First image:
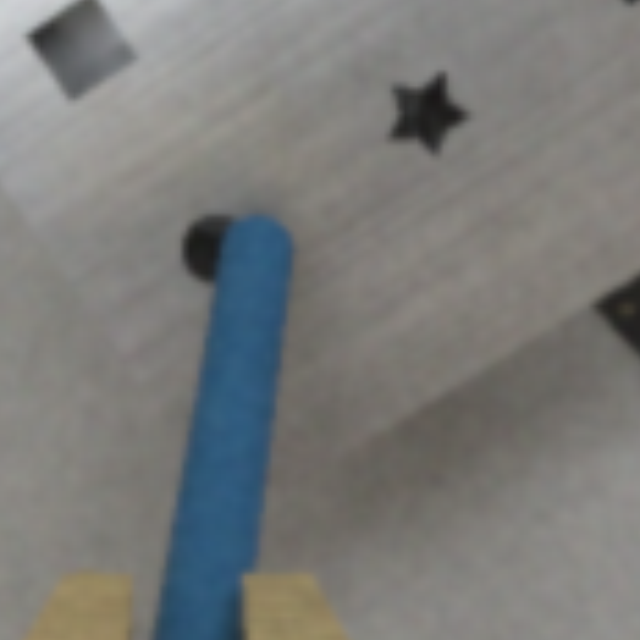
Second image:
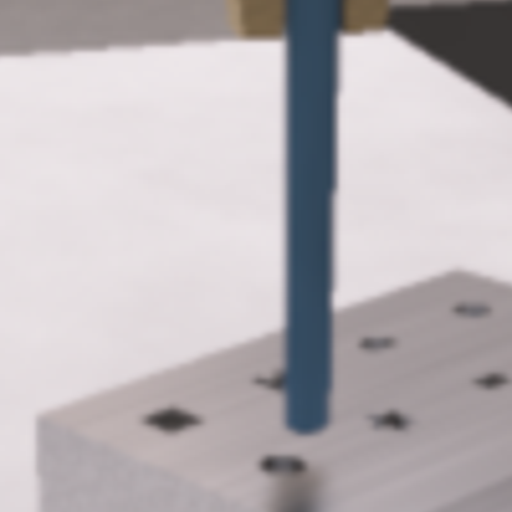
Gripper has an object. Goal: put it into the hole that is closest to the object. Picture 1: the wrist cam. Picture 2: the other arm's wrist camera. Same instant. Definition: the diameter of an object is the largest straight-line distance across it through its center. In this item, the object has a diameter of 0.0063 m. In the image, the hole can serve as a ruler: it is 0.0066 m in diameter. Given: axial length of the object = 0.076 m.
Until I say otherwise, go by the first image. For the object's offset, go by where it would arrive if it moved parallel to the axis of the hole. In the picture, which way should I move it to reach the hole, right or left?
left

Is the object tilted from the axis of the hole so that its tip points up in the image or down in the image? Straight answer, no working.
up

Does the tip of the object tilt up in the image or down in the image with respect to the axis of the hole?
up

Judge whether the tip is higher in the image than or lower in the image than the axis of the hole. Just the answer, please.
higher
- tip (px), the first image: (258, 247)
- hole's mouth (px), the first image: (217, 249)
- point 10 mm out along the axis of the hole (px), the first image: (218, 276)
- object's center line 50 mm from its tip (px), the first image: (207, 590)
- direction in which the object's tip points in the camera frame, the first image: [0.10, -0.57, 0.82]
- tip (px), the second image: (306, 420)
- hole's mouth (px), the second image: (282, 464)
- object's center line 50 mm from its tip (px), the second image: (311, 87)
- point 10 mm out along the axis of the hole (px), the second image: (285, 396)
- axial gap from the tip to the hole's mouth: 5.7 mm
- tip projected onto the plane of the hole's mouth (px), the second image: (304, 458)
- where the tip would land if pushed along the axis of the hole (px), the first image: (256, 233)

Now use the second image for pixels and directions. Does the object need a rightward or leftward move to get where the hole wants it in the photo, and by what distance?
Leftward, 3.0 mm

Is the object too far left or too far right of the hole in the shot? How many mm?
Right, 3.0 mm

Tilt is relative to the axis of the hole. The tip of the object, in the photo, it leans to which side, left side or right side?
right

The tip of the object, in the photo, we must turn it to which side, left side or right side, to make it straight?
left
